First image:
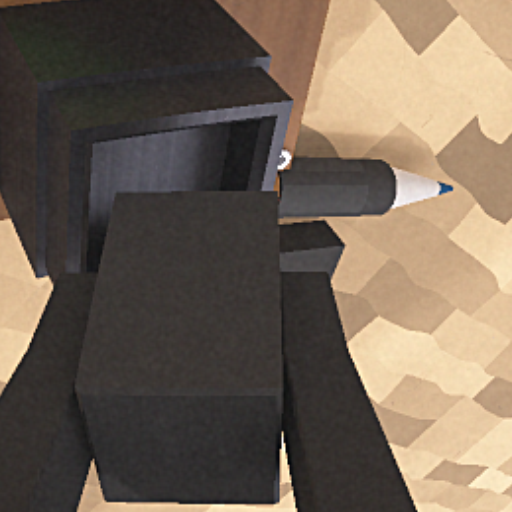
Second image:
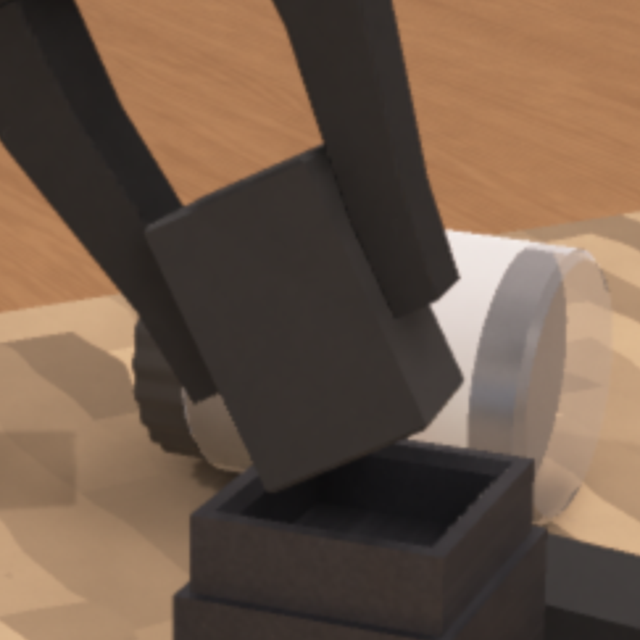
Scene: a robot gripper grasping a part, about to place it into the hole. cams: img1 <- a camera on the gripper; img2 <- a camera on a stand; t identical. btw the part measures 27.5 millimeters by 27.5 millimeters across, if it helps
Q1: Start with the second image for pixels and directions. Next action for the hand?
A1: Tilt the part's back end 25 degrees right and 12 degrees towards the camera, pivoting on its tip. Turn it 10 degrees clockwise, as seen from its back end. Shift the part 3.0 mm away from the camera. Then push it straight in.

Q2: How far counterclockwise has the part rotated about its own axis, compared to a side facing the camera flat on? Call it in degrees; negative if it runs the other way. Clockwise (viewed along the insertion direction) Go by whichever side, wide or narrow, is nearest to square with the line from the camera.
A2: -20

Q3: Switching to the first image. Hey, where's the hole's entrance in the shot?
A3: (174, 209)

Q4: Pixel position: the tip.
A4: (200, 250)

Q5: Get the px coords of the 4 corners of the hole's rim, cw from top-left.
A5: (96, 149), (266, 125), (238, 257), (89, 290)

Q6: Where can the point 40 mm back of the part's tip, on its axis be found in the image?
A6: (186, 427)

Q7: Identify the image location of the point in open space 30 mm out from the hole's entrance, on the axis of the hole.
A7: (248, 320)

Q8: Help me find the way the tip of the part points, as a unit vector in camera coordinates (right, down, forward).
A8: [0.00, -0.70, 0.71]

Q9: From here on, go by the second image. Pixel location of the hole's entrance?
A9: (369, 485)

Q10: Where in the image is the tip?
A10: (370, 437)

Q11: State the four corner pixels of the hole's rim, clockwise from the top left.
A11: (231, 508), (318, 436), (498, 464), (425, 540)

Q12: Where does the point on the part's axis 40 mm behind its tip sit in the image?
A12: (262, 207)

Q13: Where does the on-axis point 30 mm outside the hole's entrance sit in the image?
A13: (371, 307)

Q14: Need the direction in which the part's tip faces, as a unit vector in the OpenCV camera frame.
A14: [0.41, 0.91, 0.10]

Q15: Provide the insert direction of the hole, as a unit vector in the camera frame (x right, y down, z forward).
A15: [-0.05, 0.96, 0.26]

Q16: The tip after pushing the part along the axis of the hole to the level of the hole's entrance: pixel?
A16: (369, 493)

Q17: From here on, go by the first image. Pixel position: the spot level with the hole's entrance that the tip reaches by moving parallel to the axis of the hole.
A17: (179, 219)
